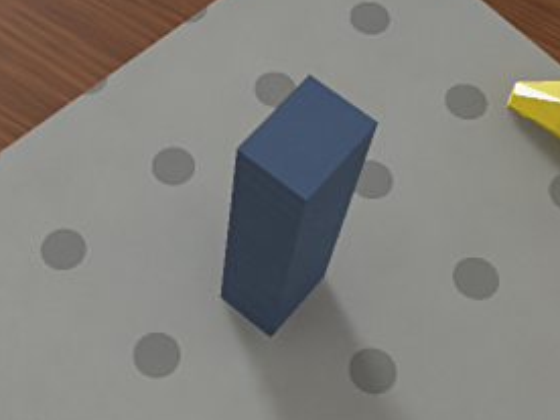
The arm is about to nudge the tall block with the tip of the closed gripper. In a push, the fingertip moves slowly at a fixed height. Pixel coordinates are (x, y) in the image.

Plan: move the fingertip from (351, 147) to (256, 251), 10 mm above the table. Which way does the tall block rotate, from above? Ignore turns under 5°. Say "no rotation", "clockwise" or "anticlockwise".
anticlockwise
